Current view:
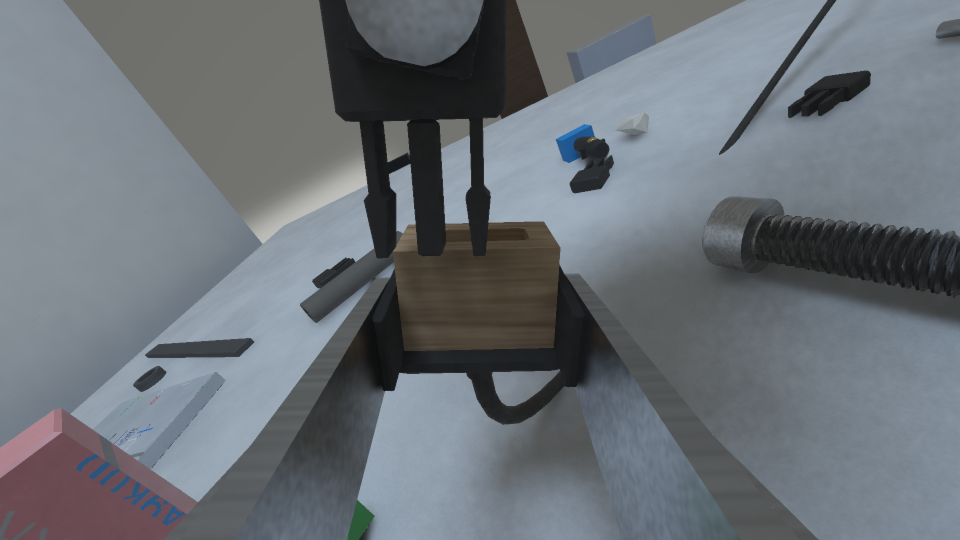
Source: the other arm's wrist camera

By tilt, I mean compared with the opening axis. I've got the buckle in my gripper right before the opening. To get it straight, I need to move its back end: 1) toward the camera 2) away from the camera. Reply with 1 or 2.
1

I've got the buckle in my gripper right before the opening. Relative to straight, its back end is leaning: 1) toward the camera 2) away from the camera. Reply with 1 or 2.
2

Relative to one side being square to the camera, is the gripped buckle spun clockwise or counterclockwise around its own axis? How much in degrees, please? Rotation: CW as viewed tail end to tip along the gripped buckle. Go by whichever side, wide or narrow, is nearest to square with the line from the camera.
clockwise, 8 degrees

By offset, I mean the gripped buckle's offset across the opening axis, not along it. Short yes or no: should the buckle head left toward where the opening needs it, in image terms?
No

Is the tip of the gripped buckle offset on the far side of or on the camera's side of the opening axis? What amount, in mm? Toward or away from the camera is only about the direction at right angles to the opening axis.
camera's side, 11.8 mm

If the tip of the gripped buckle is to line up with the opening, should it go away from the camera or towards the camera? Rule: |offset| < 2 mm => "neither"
away

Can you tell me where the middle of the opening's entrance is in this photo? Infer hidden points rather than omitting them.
(476, 234)

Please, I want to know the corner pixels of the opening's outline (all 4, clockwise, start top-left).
(427, 230), (524, 227), (530, 239), (422, 242)

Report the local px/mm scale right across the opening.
5.6

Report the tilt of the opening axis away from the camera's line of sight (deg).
73 degrees

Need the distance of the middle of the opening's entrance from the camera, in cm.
6.8 cm

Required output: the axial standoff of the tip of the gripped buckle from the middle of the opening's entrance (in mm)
1.5 mm

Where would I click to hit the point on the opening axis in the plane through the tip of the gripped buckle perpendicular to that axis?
(475, 226)

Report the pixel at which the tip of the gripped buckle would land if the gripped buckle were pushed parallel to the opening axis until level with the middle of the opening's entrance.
(433, 260)

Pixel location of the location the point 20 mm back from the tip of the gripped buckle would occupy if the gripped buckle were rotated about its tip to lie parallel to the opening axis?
(422, 101)
